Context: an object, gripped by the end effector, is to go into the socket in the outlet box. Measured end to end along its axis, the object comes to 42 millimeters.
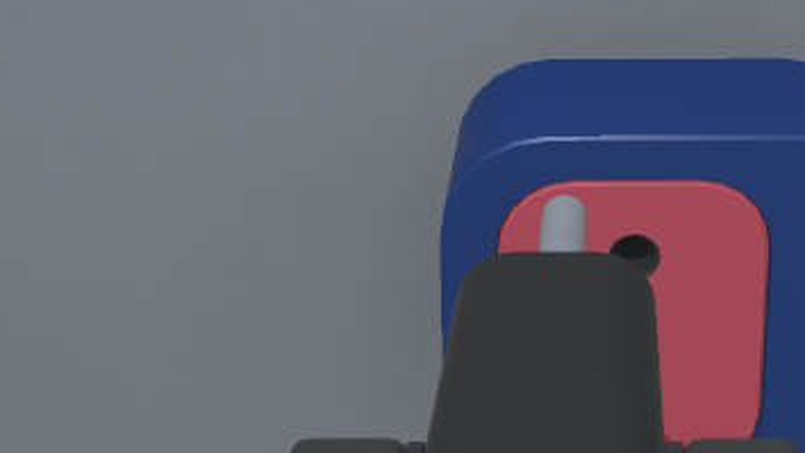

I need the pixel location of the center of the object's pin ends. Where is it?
(565, 295)
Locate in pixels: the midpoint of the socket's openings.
(632, 333)
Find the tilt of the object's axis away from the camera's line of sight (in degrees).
36 degrees
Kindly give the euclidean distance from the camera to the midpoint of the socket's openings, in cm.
13.7 cm
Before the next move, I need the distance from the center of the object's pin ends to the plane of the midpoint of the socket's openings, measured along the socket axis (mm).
9 mm
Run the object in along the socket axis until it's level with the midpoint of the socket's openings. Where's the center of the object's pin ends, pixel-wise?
(565, 246)
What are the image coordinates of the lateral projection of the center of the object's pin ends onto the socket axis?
(637, 388)
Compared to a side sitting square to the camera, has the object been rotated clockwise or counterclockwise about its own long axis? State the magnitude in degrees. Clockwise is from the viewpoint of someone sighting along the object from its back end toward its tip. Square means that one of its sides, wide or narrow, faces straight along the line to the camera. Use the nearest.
counterclockwise, 4 degrees
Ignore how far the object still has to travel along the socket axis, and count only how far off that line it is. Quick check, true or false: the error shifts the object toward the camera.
True
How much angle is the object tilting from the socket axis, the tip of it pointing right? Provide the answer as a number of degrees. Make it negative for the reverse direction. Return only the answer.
2
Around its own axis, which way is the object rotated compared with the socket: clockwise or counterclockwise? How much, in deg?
counterclockwise, 1 degree
